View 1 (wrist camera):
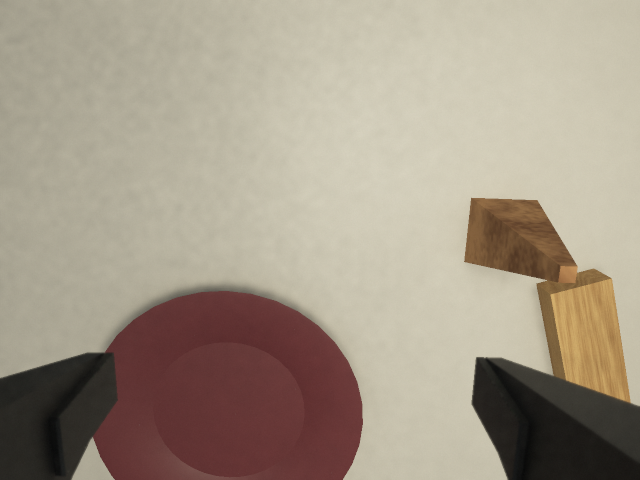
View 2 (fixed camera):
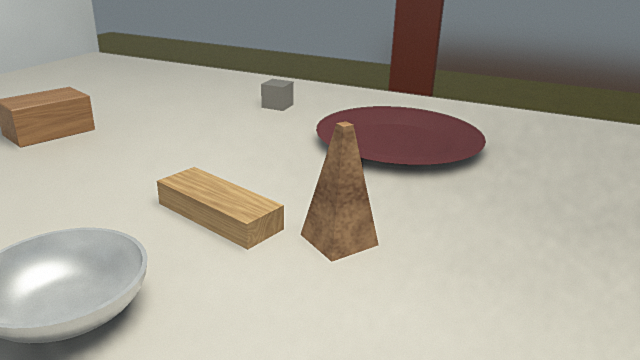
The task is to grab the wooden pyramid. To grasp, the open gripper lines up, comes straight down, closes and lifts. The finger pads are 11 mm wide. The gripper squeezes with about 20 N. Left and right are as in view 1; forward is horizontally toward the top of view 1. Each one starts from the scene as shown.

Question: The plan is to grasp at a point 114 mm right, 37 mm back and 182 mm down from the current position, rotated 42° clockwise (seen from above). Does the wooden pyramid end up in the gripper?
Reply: No.

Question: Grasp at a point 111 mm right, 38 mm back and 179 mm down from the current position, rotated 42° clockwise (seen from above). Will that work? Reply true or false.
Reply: false

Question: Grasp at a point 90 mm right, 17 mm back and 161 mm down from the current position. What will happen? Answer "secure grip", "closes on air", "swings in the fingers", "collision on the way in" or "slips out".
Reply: collision on the way in

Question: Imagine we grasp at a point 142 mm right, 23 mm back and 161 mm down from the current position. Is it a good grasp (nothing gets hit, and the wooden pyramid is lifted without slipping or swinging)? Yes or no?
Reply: Yes

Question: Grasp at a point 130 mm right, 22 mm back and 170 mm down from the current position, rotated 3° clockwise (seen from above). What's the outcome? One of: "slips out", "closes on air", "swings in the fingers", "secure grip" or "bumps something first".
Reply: secure grip
